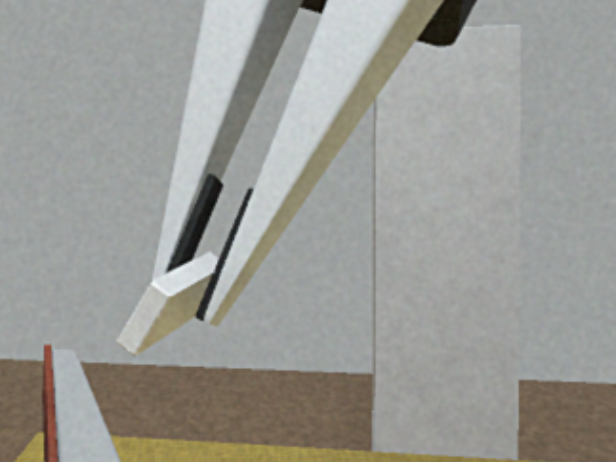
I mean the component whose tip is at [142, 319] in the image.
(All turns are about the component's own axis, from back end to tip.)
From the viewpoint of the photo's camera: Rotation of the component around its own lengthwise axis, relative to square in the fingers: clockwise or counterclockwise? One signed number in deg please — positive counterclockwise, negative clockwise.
-14
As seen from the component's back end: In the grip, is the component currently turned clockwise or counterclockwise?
Counterclockwise
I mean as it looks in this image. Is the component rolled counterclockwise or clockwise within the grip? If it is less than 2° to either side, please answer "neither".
Clockwise
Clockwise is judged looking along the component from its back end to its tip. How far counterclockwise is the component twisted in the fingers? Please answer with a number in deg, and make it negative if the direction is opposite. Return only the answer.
14
